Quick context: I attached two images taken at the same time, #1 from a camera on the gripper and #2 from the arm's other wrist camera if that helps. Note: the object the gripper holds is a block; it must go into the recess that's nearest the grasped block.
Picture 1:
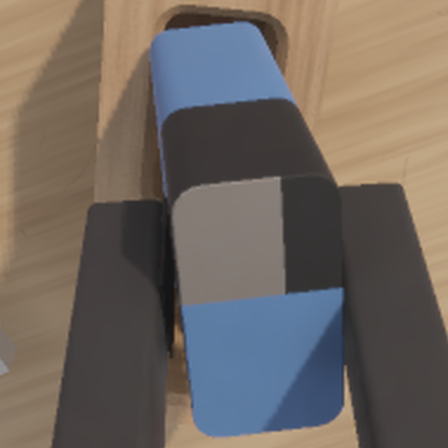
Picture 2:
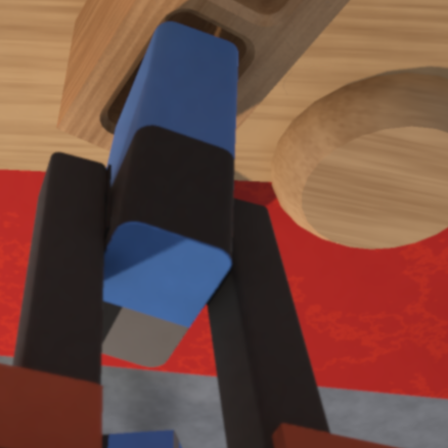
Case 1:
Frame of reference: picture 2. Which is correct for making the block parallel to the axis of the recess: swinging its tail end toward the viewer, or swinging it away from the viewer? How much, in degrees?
3 deg away

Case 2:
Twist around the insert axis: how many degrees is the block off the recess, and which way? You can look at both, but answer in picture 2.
10°, counterclockwise

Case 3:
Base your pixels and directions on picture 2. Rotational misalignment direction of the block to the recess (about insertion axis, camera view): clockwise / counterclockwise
counterclockwise

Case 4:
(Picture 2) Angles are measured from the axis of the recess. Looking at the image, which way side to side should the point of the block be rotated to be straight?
Left

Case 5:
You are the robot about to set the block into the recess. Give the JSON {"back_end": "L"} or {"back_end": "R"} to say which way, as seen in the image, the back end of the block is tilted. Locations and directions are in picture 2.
{"back_end": "L"}

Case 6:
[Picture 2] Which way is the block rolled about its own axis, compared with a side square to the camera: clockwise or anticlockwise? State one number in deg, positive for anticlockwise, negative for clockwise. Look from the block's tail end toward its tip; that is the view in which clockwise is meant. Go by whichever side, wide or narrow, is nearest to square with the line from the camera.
-14
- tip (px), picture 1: (212, 125)
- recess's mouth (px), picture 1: (211, 119)
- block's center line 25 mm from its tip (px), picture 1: (226, 177)
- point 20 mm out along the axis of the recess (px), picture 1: (211, 157)
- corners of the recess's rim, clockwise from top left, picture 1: (164, 12), (281, 24), (254, 215), (148, 205)
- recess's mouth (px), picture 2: (173, 88)
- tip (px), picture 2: (173, 95)
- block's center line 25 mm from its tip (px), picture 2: (164, 155)
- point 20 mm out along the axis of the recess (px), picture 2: (173, 137)
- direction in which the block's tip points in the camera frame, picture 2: [0.15, -0.68, 0.71]
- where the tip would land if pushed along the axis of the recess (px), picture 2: (173, 87)
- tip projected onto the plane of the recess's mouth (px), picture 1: (212, 119)

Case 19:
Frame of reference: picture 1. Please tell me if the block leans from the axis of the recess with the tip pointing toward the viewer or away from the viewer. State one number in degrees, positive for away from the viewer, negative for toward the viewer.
-1
